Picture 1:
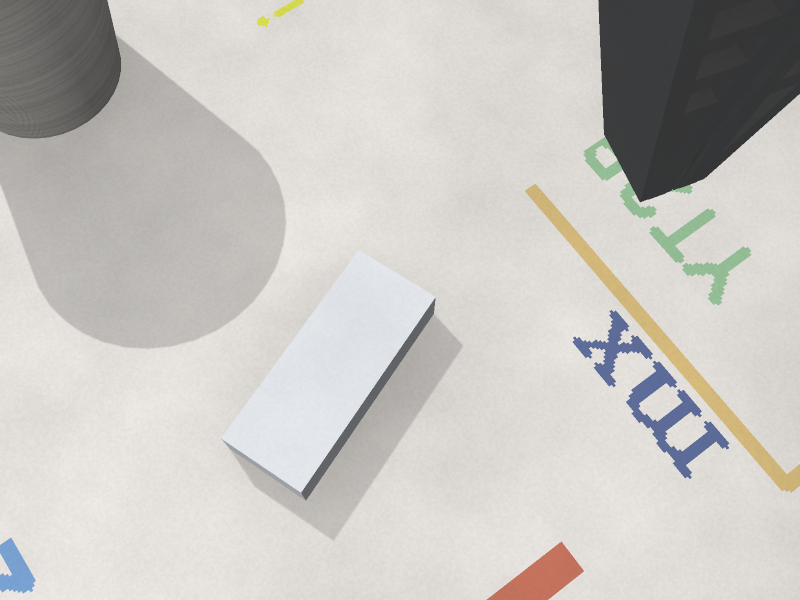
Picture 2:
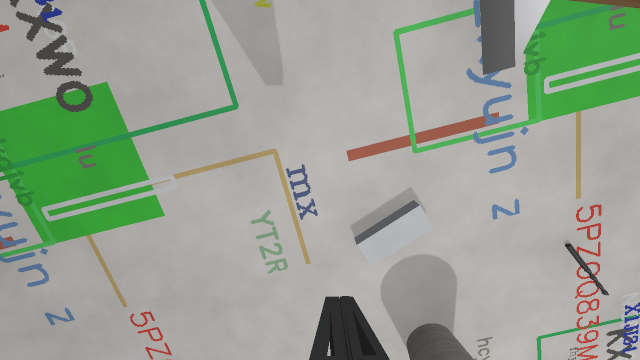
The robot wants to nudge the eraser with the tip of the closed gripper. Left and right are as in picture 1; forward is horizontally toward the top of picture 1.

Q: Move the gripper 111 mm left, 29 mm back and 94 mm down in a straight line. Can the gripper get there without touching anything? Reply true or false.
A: true
